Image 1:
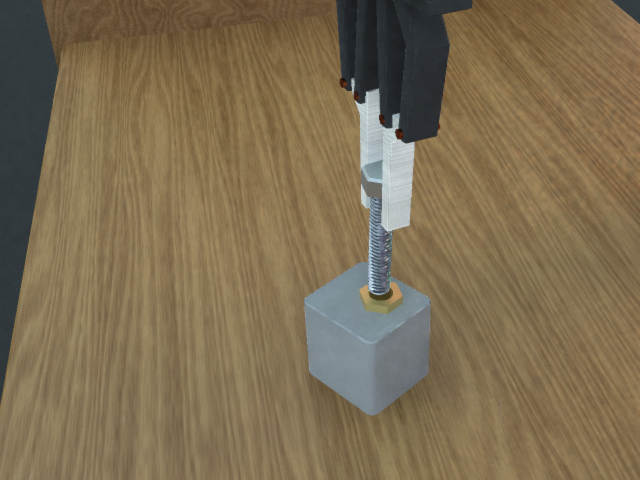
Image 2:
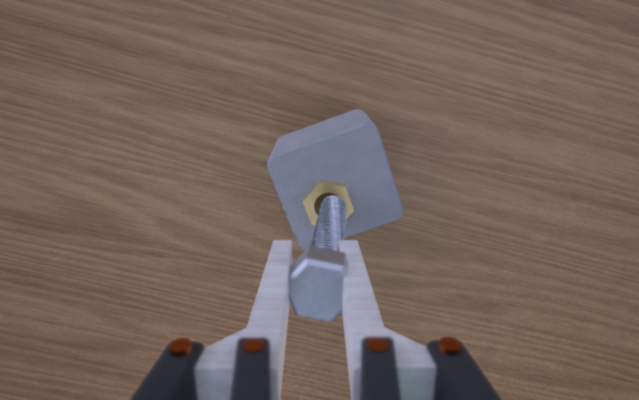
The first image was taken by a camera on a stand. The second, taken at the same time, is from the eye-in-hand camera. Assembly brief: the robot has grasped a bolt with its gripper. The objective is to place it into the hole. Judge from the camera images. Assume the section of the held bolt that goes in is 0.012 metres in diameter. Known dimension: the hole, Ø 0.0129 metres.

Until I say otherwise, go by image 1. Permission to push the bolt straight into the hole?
No. Tilt the bolt's rear end 2° to the left and 5° further from the camera, pivoting on its tip. Shift the bolt 1.1 mm to the right and 2.0 mm nearer to the camera. Then guide it straight in.
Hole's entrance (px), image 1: [380, 292]
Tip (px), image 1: [378, 287]
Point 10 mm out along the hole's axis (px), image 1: [380, 277]
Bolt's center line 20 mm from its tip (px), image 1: [379, 259]
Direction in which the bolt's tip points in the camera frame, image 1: [0.02, 0.75, 0.66]
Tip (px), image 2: [333, 207]
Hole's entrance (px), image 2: [328, 206]
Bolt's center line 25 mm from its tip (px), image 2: [330, 227]
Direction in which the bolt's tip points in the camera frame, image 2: [0.08, -0.30, 0.95]
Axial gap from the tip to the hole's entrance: 1.7 mm
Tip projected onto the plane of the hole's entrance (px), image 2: [333, 206]
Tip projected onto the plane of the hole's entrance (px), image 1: [378, 290]
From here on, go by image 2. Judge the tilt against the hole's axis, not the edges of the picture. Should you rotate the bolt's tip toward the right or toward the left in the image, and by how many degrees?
Toward the left, 5°
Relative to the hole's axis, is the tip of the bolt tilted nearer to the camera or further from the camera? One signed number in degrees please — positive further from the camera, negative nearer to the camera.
+1
